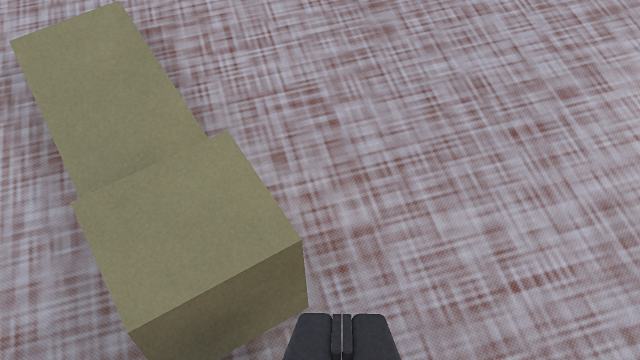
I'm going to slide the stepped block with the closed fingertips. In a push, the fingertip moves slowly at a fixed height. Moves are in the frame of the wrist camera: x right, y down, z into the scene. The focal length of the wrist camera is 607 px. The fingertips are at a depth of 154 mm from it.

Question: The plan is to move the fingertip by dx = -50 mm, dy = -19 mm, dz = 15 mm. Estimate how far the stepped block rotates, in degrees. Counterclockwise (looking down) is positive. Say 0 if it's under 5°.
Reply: -13
